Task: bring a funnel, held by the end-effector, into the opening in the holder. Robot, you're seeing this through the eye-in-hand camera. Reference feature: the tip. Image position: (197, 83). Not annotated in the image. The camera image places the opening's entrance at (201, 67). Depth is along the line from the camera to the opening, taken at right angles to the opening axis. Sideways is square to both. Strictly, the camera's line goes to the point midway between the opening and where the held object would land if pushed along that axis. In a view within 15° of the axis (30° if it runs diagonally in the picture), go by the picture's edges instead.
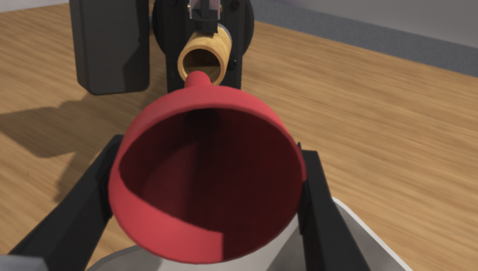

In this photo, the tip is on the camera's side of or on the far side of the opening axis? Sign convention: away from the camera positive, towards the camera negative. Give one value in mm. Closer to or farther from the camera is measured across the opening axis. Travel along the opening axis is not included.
5.9

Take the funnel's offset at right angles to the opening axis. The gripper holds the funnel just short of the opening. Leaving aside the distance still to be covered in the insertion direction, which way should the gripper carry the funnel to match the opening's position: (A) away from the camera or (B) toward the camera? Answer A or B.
B

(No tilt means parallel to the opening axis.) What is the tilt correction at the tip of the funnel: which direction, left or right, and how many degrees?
Right, 9°

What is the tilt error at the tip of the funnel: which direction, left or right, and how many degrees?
Left, 9°

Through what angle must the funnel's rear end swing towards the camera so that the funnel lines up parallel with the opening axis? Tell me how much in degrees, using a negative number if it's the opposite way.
-11

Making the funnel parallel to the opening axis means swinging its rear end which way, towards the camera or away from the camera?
away

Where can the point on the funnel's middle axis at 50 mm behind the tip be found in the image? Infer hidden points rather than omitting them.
(205, 142)

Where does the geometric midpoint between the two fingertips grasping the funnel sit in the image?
(216, 150)

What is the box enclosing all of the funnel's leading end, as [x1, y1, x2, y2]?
[184, 70, 210, 95]

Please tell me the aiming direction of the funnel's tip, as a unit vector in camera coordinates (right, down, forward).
[-0.15, -0.45, 0.88]

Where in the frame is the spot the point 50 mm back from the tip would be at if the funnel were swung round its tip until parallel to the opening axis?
(167, 160)

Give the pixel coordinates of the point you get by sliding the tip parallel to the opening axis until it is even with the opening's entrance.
(198, 81)
